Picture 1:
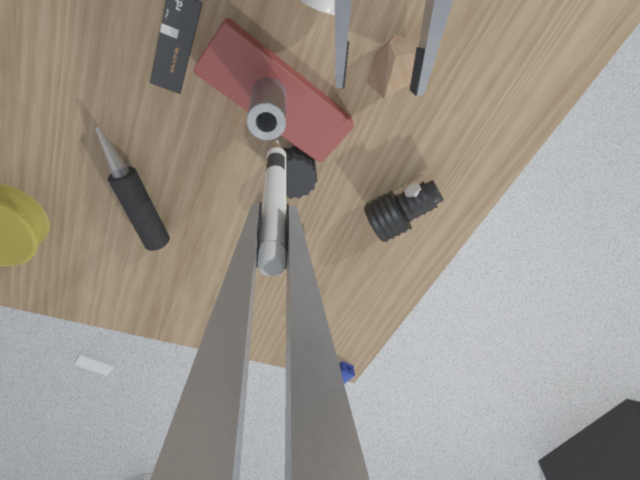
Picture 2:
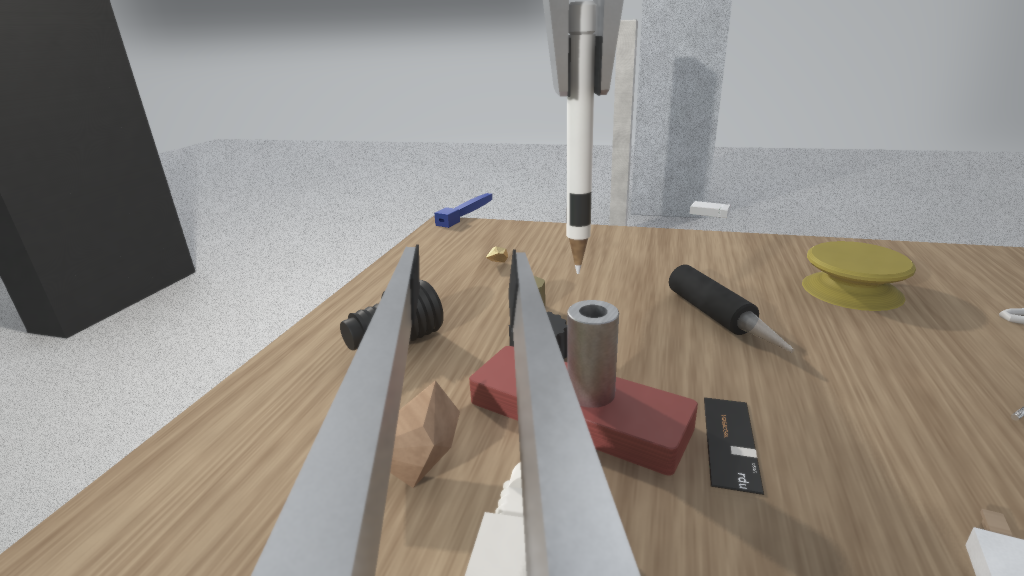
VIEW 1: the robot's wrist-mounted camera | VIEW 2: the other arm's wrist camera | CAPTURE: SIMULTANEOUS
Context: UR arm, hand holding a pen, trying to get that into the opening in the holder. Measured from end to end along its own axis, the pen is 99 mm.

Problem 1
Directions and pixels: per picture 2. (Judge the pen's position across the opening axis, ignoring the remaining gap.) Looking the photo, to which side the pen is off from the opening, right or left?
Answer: Left
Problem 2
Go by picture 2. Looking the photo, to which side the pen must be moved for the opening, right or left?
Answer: Right
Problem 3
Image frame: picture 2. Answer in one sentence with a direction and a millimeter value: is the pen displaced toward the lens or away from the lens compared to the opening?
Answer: It is displaced 1.6 mm away from the lens.
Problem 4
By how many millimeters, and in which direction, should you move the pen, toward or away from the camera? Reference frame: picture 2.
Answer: 1.6 mm toward the camera
